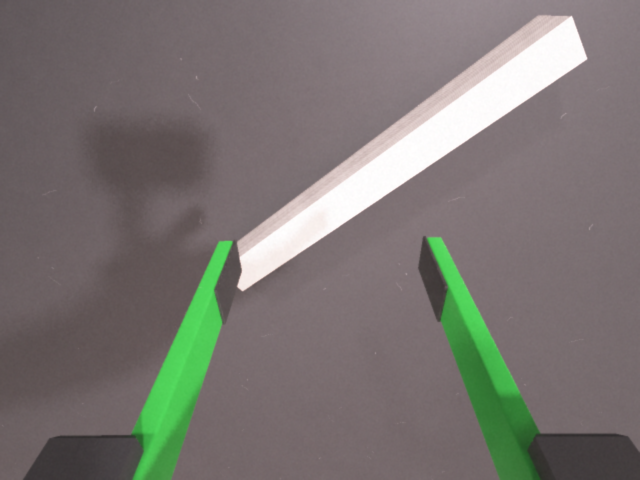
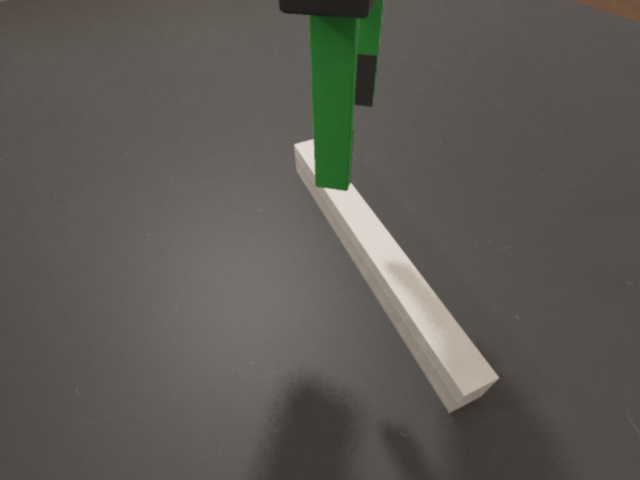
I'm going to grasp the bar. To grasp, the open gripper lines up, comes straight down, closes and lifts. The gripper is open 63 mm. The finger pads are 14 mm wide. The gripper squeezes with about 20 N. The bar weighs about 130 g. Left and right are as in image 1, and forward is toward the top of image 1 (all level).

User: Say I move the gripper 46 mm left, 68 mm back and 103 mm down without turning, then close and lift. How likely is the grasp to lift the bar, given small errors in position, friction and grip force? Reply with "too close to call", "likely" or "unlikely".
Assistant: too close to call

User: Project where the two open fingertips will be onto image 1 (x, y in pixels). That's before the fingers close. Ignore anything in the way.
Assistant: (216, 247) and (306, 246)
